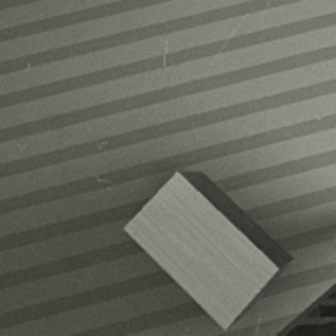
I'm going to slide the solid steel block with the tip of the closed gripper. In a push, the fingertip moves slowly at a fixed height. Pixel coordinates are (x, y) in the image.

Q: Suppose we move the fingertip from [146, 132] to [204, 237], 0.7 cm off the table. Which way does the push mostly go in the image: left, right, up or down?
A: down

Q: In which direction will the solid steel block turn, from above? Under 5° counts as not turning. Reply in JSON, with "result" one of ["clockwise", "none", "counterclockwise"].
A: {"result": "none"}
